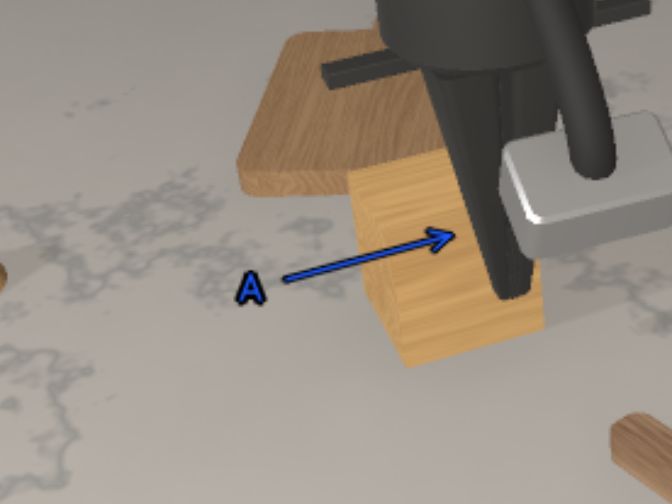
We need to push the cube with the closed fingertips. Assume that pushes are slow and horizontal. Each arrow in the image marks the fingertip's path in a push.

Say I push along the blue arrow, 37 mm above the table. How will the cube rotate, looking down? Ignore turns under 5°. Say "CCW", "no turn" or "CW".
no turn
